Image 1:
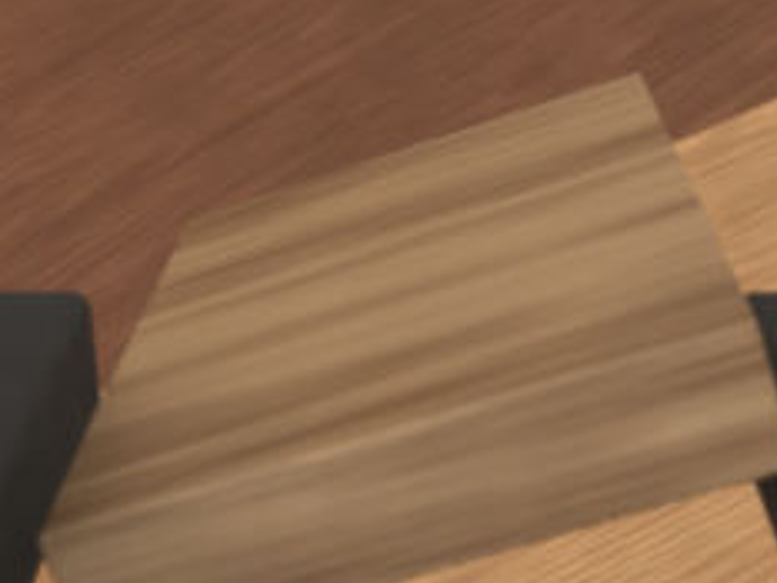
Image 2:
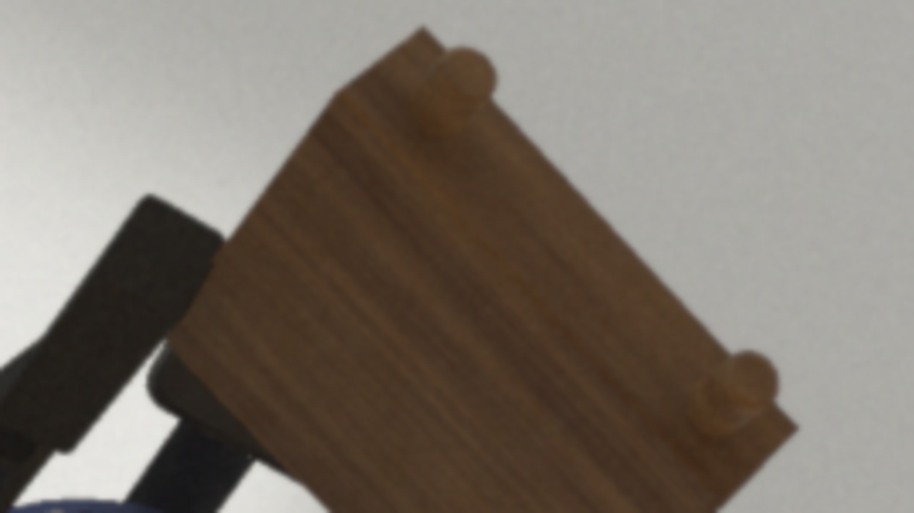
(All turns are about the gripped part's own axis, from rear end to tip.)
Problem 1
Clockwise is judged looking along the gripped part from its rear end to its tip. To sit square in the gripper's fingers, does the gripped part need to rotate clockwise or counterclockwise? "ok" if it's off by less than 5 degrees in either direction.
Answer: Clockwise

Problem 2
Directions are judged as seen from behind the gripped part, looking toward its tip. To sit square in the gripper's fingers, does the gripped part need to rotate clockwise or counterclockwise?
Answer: Clockwise
